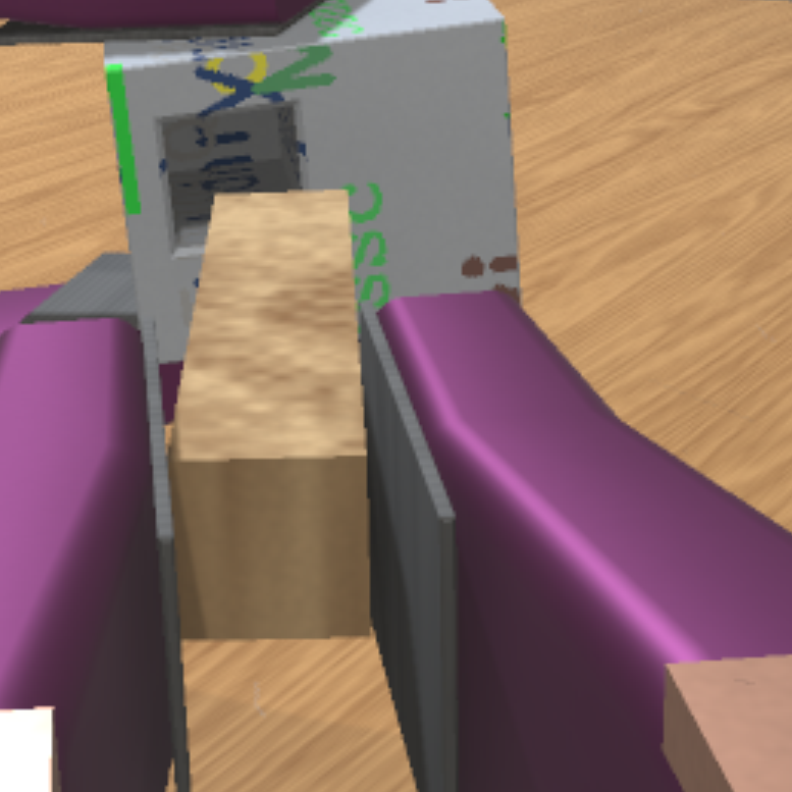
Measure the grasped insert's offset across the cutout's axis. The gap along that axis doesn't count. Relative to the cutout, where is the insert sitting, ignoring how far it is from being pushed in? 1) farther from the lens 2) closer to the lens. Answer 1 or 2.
1

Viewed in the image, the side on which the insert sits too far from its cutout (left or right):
Right

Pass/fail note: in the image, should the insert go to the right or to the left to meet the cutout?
To the left

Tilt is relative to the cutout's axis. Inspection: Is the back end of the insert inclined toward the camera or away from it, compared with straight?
The back end is inclined 4° toward the camera.

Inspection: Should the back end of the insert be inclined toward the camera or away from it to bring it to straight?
The back end should be inclined 4° away from the camera.

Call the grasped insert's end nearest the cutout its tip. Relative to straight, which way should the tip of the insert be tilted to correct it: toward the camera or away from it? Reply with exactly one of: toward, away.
toward

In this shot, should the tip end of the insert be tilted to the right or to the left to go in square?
It should be tilted to the left.

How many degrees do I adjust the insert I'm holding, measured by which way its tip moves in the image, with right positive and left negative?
-5°

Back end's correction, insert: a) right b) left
a

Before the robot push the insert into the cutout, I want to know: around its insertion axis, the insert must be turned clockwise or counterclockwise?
Counterclockwise
